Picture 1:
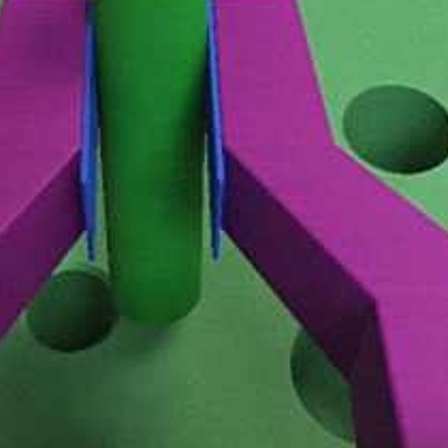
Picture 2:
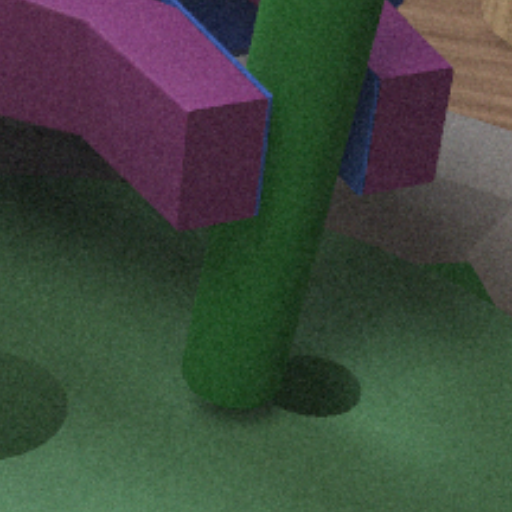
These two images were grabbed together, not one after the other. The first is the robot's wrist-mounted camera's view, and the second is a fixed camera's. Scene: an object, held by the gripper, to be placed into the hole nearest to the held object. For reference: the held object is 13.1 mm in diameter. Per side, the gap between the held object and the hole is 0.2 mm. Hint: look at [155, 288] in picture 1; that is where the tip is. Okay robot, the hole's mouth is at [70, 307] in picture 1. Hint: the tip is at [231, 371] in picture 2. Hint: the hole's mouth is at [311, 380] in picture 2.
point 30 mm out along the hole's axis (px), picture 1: [54, 191]
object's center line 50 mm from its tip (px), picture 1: [149, 8]
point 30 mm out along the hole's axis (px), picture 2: [340, 187]
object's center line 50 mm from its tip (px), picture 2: [308, 56]
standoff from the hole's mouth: 4.8 mm
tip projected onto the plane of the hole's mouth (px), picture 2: [228, 401]
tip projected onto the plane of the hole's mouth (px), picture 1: [155, 304]

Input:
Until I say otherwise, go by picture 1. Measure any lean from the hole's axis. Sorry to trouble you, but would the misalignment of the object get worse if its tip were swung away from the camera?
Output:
No

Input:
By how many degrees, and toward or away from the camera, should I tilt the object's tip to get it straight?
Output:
9.0 degrees, away from the camera.

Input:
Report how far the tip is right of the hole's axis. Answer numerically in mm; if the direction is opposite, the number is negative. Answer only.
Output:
+12.5

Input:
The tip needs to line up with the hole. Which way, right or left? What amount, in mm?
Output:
left, 12.5 mm
